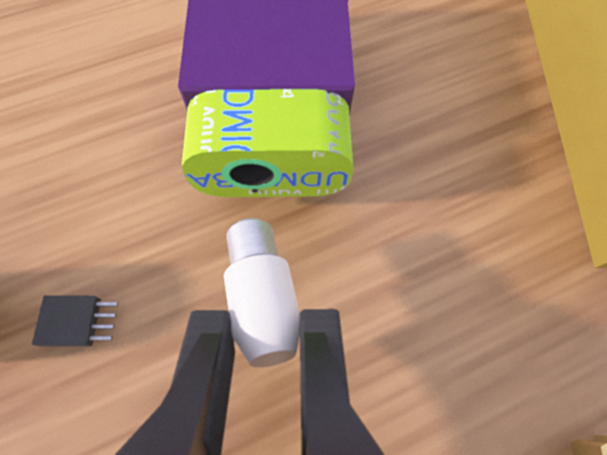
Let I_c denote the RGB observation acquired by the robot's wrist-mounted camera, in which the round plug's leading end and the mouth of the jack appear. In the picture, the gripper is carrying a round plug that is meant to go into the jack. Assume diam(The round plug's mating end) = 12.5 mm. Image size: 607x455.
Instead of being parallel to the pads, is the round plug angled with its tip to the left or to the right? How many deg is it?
12° left

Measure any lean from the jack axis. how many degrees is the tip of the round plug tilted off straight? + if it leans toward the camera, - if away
-12°

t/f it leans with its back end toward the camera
true

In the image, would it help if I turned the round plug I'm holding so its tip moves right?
Yes

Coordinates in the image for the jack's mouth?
(251, 175)

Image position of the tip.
(248, 227)

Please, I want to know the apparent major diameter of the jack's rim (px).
45

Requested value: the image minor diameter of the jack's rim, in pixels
22

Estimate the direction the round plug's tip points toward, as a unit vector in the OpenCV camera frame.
[-0.22, -0.81, 0.54]

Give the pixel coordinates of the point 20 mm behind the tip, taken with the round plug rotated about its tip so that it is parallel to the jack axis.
(246, 299)

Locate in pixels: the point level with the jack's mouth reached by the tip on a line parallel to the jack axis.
(250, 173)

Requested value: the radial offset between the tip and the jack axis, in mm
0.9
